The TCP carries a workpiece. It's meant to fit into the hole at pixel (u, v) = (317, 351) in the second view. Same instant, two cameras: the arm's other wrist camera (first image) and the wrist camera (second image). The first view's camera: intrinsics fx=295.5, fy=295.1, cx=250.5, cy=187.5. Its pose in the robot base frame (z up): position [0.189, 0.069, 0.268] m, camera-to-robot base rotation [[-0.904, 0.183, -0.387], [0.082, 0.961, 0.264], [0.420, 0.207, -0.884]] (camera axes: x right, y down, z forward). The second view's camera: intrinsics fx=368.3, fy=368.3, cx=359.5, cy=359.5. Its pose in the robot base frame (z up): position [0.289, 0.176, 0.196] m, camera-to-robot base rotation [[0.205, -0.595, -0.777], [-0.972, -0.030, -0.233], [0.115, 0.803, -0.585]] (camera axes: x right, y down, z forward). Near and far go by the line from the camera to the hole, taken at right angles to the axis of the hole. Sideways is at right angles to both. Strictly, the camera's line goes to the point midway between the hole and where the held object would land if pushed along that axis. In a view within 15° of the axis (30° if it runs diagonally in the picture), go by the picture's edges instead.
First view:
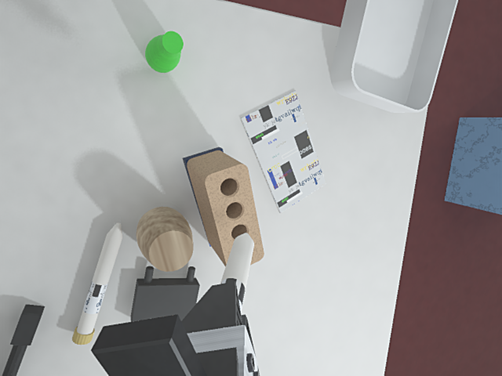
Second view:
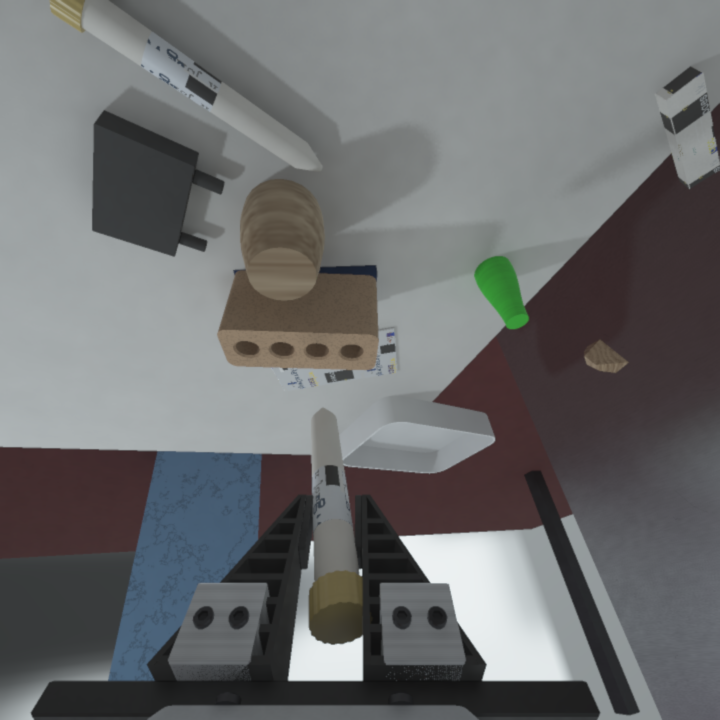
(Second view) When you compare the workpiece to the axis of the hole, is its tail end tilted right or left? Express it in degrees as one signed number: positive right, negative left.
4
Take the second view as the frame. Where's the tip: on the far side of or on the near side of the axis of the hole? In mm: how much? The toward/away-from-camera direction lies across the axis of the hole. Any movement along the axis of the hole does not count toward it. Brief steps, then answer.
The second view: tip at (323, 410), hole at (317, 351)
The first view: tip at (246, 235), hole at (234, 211)
Let g be the gap along the axis, d the offset away from the second view's camera, and s the offset to the right in the second view
s ≈ 5.6 mm
In the second view it looks 29.7 mm out along the axis: 0.79 g + 0.61 d - 0.01 s = 29.7
In the first view it looks 6.2 mm across the axis (down is positive): -0.83 d - 0.55 s = 6.2
Solving: g = 46.3 mm, d = -11.2 mm
So: Near side, 11.2 mm
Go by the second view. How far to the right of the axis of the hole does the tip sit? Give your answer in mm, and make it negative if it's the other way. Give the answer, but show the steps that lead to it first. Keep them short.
Tip at (323, 410), hole at (317, 351)
Gap along the axis ≈ 45.9 mm
Pushed straight in, it lands at (327, 341)
Its miss has a component of 9.4 px right
Scale that way ≈ 1.68 px/mm
Offset = 9.4 / 1.68 = 5.6 mm
So: 5.6
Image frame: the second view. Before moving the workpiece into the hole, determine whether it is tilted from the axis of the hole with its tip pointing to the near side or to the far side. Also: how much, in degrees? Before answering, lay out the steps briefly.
If it were straight, the workpiece would be seen about 62° from end-on
It's seen about 29° from end-on
Its tail end leans 62 - 29 = 33° to the near side, so its tip points to the far side
So: Far side, 33 degrees
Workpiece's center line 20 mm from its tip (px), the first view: (241, 251)
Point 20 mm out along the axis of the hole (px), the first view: (245, 221)
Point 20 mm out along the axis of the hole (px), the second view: (315, 379)
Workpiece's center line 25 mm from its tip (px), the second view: (325, 437)
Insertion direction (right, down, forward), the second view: [0.00, -0.80, 0.59]
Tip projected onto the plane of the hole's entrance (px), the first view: (220, 208)
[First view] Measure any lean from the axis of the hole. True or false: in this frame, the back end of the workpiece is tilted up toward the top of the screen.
False
